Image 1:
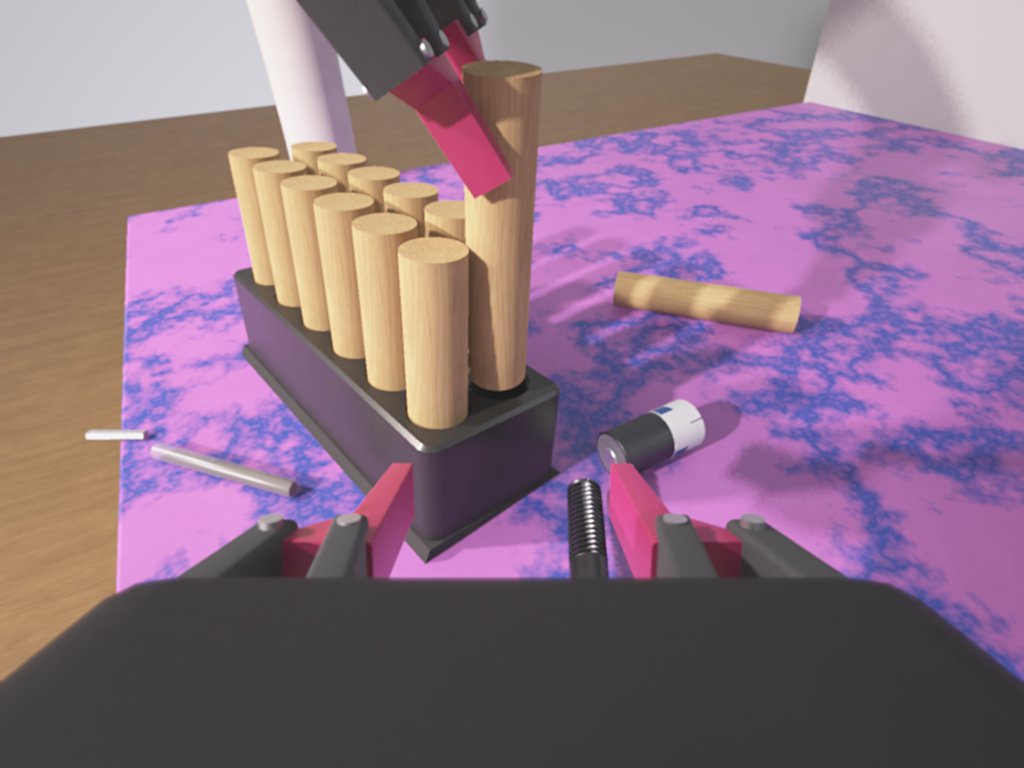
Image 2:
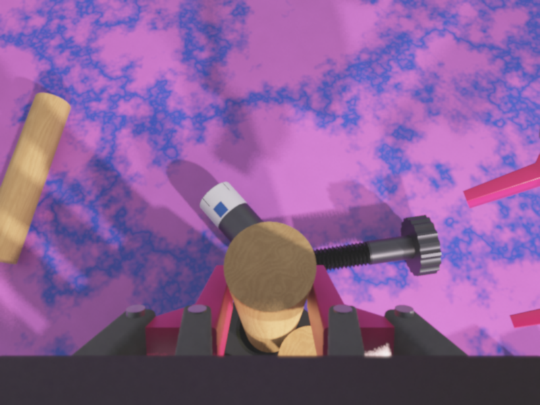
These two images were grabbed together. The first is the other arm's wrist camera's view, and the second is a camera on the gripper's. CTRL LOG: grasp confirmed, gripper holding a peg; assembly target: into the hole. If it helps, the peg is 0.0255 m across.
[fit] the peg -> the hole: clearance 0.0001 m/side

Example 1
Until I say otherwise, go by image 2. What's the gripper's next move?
Swing the peg's back end 5.7° left, pivoting on its tip. Shift the peg 5 mm left. Then guide it straight in.
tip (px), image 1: (497, 372)
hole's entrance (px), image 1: (499, 381)
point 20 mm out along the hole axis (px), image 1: (500, 344)
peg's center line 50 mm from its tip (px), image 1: (498, 273)
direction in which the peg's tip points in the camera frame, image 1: [-0.03, 0.77, 0.64]
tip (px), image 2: (269, 326)
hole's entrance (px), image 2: (262, 328)
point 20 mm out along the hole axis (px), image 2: (257, 323)
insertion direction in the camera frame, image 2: [0.10, 0.38, 0.92]
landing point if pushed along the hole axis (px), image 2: (271, 328)
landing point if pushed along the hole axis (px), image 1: (496, 387)
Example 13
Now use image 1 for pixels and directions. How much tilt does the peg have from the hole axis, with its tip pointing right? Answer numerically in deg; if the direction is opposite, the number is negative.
1.0
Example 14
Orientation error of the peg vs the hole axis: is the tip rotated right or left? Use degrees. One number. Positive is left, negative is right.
-1.0
